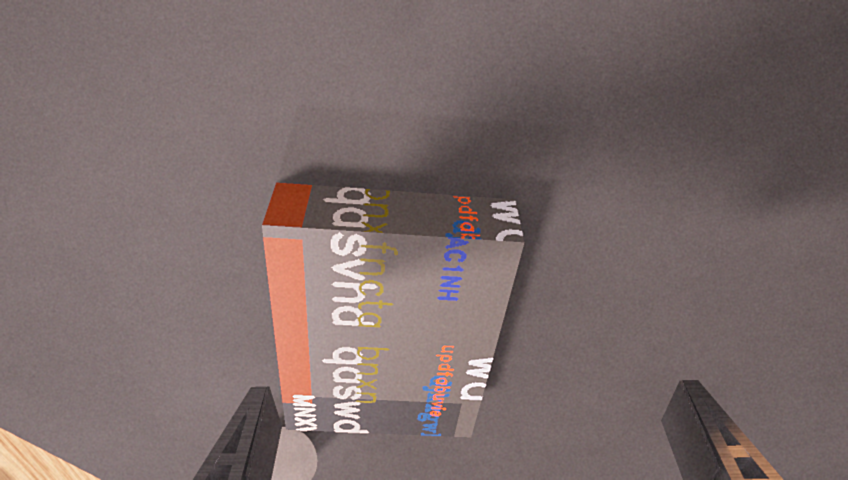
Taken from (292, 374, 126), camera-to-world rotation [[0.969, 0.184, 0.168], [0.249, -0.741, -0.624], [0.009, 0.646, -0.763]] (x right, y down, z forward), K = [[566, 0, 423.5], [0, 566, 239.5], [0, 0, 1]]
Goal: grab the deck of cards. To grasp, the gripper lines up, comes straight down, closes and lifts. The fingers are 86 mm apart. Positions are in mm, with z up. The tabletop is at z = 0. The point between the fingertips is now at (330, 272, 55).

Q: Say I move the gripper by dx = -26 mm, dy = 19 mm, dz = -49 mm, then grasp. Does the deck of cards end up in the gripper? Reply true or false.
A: false

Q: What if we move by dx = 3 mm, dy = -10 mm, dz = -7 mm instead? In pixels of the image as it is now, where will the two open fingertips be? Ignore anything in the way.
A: (291, 403) and (649, 398)

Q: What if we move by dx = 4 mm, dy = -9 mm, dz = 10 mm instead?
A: (285, 471) and (682, 465)
